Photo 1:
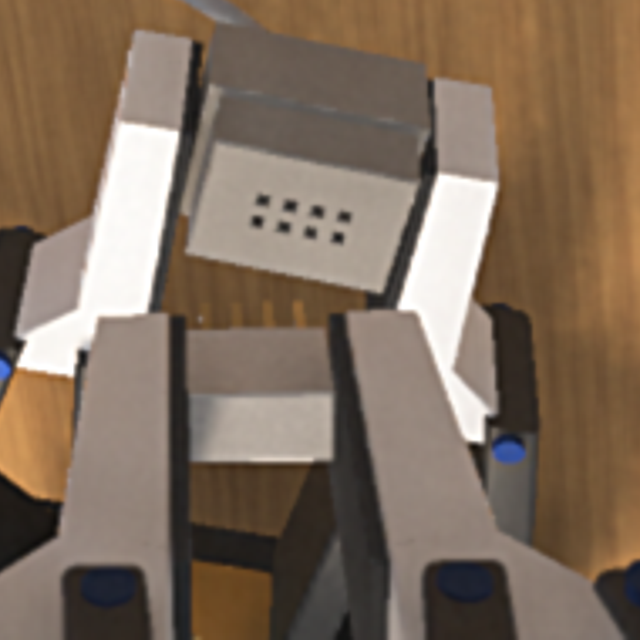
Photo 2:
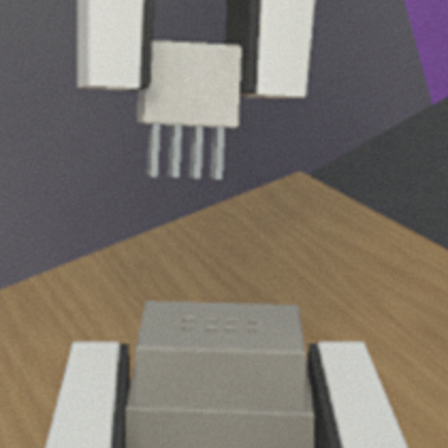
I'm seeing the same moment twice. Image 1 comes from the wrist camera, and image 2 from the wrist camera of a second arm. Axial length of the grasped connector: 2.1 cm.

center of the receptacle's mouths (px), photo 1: [300, 219]
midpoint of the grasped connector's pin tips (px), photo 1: [251, 320]
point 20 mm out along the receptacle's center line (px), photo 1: [299, 332]
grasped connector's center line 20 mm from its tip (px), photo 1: [260, 421]
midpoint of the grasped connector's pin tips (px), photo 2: [183, 177]
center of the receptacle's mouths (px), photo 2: [221, 324]
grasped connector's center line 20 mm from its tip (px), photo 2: [189, 53]
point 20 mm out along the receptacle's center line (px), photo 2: [222, 205]
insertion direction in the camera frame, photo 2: [-0.01, 0.98, 0.18]
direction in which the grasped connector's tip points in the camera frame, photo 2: [-0.05, 1.00, -0.05]
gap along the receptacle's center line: 23 mm
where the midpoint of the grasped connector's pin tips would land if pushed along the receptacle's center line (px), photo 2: [182, 314]
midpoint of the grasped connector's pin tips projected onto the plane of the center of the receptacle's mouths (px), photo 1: [257, 187]
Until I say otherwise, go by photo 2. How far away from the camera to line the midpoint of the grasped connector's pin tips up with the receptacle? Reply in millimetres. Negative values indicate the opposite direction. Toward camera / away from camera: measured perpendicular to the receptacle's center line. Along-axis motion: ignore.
-4
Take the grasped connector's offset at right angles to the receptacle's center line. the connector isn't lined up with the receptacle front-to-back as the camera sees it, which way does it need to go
forward, toward the camera
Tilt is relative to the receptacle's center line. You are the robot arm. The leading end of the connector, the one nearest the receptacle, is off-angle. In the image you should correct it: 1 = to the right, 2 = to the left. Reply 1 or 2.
1
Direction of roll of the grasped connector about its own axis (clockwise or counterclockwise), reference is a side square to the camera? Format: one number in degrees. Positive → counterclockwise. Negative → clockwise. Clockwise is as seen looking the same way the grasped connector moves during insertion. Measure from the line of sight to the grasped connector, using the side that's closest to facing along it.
+10
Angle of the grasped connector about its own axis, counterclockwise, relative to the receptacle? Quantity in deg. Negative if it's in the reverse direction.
+12
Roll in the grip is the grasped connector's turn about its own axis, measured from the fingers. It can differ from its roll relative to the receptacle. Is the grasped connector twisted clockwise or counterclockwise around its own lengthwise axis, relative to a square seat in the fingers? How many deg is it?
0°
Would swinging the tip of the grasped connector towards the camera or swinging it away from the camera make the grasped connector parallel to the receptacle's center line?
away
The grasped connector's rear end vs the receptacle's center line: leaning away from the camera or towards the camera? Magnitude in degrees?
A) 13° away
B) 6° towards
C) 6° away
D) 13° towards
A
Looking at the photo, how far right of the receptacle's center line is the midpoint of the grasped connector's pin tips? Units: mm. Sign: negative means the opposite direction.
-6
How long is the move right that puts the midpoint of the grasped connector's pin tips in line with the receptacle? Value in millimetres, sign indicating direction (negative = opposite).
+6
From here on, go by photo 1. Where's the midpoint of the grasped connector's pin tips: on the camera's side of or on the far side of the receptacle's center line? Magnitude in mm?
camera's side, 5 mm
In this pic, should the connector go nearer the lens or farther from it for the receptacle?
Farther
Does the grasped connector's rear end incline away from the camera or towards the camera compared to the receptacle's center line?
towards
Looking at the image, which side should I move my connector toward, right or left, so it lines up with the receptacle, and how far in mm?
Right, 6 mm
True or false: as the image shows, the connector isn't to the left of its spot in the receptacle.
False
